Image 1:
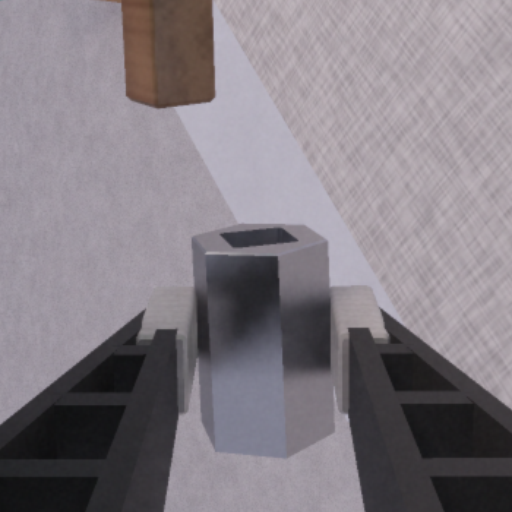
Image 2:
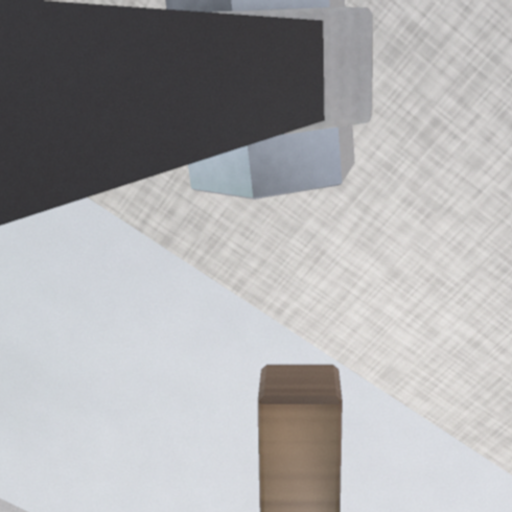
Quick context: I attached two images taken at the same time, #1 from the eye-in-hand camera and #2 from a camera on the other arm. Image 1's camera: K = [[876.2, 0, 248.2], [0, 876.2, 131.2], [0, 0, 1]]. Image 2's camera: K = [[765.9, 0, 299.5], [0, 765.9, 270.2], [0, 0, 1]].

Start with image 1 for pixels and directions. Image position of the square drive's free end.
(170, 101)

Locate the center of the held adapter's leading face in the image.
(258, 237)

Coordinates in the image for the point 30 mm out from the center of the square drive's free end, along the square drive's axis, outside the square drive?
(178, 305)

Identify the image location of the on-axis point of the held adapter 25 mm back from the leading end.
(265, 399)

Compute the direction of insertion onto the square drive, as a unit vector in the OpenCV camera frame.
[-0.02, -0.98, -0.20]

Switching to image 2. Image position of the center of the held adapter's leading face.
(275, 177)

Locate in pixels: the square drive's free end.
(300, 379)

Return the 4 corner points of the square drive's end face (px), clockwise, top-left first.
(266, 364), (333, 364), (336, 395), (263, 395)

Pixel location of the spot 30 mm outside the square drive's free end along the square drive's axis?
(300, 117)

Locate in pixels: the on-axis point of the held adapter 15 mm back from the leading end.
(263, 50)

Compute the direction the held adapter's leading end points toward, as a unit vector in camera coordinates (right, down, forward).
[0.09, 0.94, 0.34]

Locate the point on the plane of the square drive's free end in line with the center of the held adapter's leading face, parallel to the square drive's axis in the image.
(277, 337)

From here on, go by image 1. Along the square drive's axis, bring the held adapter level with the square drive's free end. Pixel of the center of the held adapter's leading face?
(255, 95)

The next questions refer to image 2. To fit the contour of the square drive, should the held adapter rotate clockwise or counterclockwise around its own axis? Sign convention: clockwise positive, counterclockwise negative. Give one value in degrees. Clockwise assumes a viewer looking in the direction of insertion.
+18

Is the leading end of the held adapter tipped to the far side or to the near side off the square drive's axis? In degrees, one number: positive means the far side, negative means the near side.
+1

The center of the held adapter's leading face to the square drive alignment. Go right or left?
right

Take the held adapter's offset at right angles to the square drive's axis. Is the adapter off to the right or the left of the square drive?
It's off to the left.

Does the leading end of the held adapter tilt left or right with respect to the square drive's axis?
right

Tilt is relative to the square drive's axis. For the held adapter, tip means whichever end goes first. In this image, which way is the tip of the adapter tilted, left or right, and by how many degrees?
Right, 5 degrees

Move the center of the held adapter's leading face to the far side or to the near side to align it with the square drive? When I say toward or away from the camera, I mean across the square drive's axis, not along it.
near side

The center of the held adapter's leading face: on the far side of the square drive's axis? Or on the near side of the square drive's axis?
far side

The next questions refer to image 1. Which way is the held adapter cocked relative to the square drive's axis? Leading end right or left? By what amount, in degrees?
left, 1°

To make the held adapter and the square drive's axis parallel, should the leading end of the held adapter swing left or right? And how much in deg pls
right, 1°

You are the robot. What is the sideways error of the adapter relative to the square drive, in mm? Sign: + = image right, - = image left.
+12 mm
